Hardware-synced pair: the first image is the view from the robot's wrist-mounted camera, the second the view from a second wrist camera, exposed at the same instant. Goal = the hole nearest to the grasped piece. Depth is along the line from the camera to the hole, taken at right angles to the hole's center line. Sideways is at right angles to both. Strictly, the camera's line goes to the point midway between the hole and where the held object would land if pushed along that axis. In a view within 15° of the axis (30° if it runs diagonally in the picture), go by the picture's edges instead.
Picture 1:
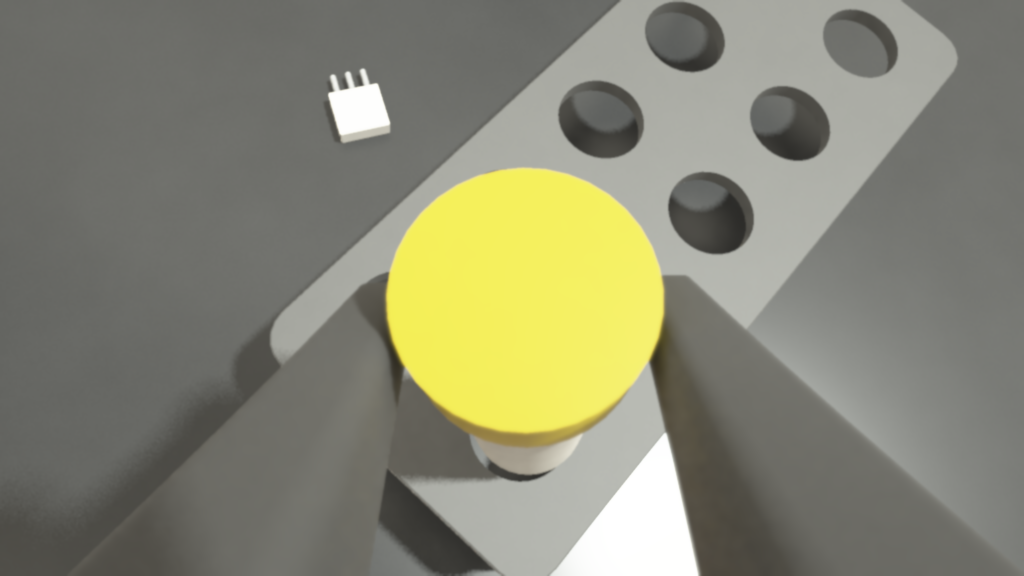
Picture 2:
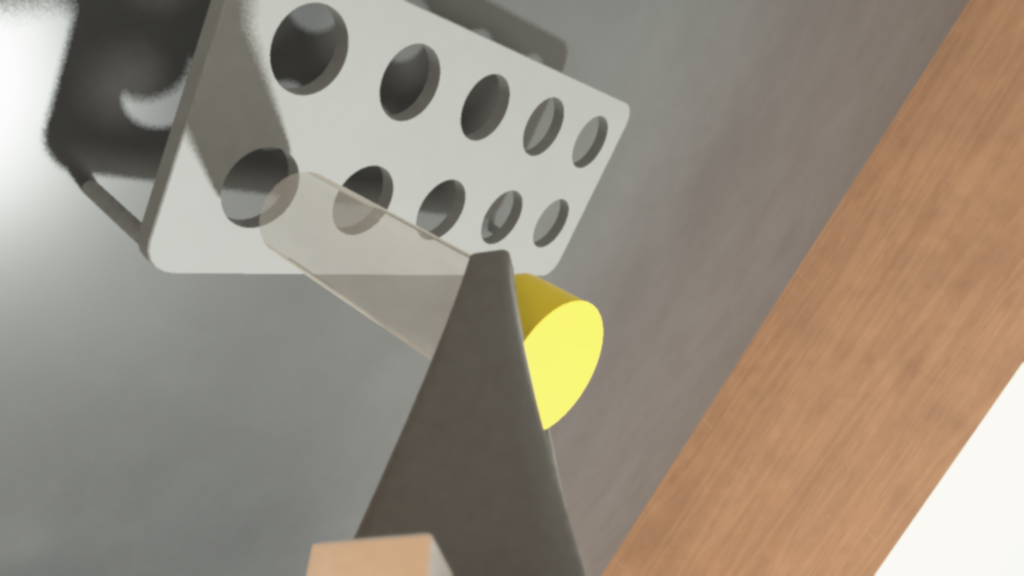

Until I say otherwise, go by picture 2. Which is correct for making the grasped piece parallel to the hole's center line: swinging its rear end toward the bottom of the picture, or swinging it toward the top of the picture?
down

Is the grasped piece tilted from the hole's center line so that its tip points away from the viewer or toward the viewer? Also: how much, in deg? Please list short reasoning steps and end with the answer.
Tip at (299, 214)
50 mm back along its center line: (415, 284)
If it were straight, that would be at (422, 307)
The difference has a component of 17.2 px toward the viewer
At about 2.29 px/mm, that's 17.2 / 2.29 = 7.5 mm
Its rear end leans asin(7.5 / 50) = 9° that way, so its tip points away from the viewer
Answer: away, 9 degrees

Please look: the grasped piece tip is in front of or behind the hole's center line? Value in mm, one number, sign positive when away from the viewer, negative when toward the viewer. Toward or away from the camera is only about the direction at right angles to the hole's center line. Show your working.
Tip at (299, 214), hole at (261, 188)
Gap along the axis ≈ 18.4 mm
Pushed straight in, it lands at (260, 185)
Its miss has a component of 2.7 px toward the viewer
Scale that way ≈ 2.7 px/mm
Offset = 2.7 / 2.7 = 1.0 mm
Answer: -1.0
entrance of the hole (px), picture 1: (520, 429)
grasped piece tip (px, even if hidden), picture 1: (527, 418)
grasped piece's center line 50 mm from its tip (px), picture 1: (526, 374)
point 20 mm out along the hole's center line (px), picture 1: (533, 417)
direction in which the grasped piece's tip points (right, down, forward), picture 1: [0.02, 0.31, 0.95]
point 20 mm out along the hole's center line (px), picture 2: (303, 220)
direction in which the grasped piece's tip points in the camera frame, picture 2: [-0.71, -0.39, 0.59]
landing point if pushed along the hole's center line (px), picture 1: (516, 428)

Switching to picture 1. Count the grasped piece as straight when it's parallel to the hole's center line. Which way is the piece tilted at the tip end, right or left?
Right
